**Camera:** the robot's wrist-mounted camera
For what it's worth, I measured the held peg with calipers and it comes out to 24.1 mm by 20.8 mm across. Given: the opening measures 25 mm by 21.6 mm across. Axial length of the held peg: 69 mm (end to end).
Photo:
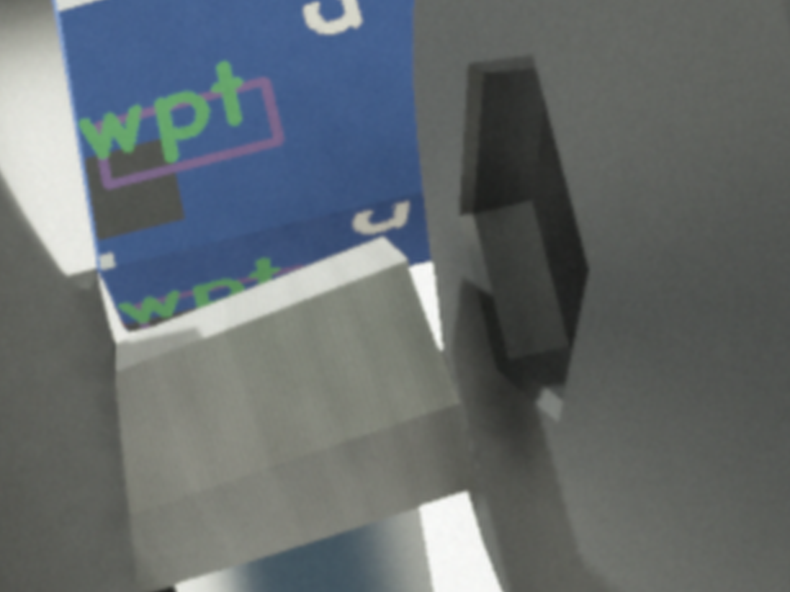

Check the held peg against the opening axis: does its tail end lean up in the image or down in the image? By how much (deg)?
Down, 8°

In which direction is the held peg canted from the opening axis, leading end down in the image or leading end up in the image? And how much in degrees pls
Up, 8°

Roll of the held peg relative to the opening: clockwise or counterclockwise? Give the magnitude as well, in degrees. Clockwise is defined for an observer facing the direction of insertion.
0°

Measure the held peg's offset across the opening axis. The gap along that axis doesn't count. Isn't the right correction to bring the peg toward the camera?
Yes

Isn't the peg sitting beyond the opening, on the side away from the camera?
Yes

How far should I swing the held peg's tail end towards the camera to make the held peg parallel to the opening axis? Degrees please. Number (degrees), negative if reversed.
5
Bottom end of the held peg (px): [428, 360]
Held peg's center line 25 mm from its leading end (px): [163, 454]
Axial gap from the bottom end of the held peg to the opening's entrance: 4 mm
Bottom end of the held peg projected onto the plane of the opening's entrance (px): [476, 350]
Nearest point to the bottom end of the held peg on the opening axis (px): [451, 251]
